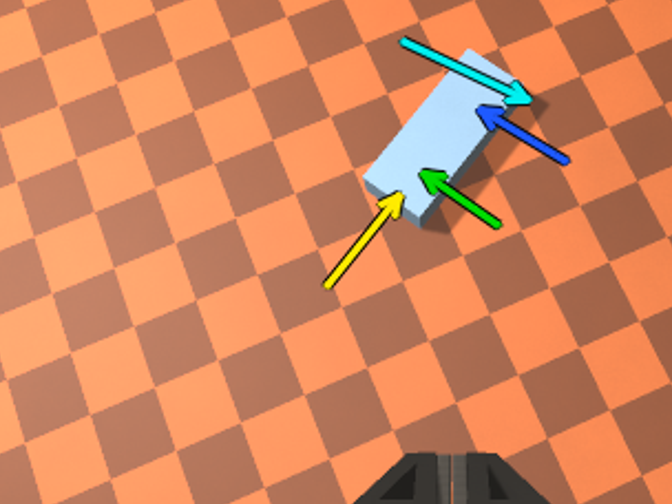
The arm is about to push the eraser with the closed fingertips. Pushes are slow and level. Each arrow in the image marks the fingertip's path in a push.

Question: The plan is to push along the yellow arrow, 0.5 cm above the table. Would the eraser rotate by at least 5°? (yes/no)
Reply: no
